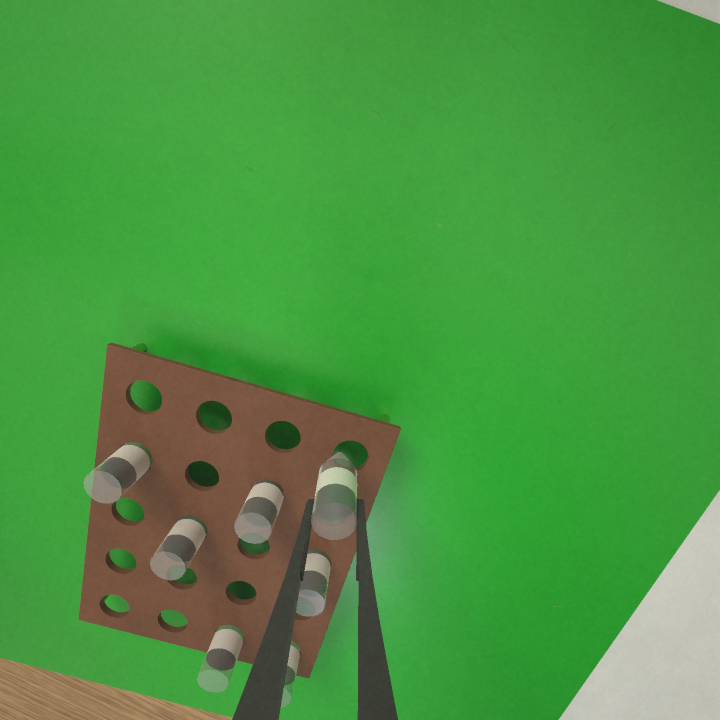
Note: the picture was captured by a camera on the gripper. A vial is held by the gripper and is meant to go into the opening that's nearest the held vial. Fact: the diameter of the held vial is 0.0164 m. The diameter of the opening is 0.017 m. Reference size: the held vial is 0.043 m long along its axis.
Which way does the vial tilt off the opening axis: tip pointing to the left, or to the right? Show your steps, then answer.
Tip at [339, 455]
30 mm back along its center line: [336, 498]
If it were straight, that would be at [332, 496]
The difference has a component of 3.3 px to the right
At about 2.56 px/mm, that's 3.3 / 2.56 = 1.3 mm
Its back end leans asin(1.3 / 30) = 2° that way, so its tip points to the left
So: left
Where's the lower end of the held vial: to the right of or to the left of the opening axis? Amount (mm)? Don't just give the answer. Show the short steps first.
Tip at [339, 455], opening at [350, 456]
Gap along the axis ≈ 3.4 mm
Pushed straight in, it lands at [340, 451]
Its miss has a component of 10.6 px to the left
Scale that way ≈ 2.11 px/mm
Offset = 10.6 / 2.11 = 5.0 mm
So: left, 5.0 mm
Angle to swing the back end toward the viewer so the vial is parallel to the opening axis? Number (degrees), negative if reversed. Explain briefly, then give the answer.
Tip at [339, 455]
30 mm back along its center line: [336, 498]
If it were straight, that would be at [332, 496]
The difference has a component of 1.1 px away from the viewer
At about 2.17 px/mm, that's 1.1 / 2.17 = 0.5 mm
Its back end leans asin(0.5 / 30) = 1° that way, so its tip points toward the viewer
So: 1
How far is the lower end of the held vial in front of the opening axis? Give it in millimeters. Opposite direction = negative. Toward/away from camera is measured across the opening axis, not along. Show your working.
Tip at [339, 455], opening at [350, 456]
Gap along the axis ≈ 3.4 mm
Pushed straight in, it lands at [340, 451]
Its miss has a component of 3.2 px toward the viewer
Scale that way ≈ 1.86 px/mm
Offset = 3.2 / 1.86 = 1.7 mm
So: 1.7
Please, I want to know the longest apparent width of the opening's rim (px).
36 px
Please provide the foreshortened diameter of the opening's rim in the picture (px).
31 px
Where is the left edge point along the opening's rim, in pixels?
[332, 453]
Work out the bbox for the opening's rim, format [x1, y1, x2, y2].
[332, 440, 368, 471]
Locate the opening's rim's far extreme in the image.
[348, 471]
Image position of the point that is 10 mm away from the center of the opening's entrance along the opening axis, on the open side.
[349, 468]
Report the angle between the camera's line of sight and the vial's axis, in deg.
32°
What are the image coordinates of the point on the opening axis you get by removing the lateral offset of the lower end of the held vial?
[350, 460]
